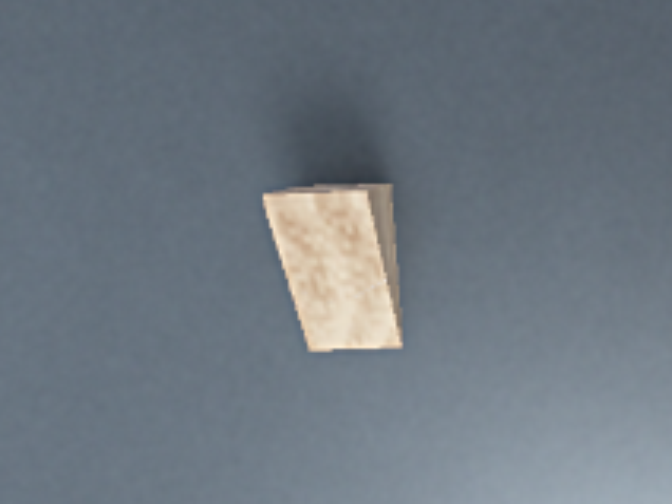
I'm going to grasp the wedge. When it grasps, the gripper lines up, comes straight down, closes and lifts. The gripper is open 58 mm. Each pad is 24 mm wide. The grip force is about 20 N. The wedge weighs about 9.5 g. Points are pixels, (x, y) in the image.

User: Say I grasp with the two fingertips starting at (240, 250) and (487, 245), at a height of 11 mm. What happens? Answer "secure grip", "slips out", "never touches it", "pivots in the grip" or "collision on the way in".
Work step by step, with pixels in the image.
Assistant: Way in: clear.
The fingers overlap it by 21 mm from their tips.
Width at the pads: 22 mm
Once gripped, the pads press on it head-on.
Weight: about 9.5 g
Center of mass: (340, 249), 1 mm horizontally from the middle of where it's gripped
The pads can hold that.
Answer: secure grip
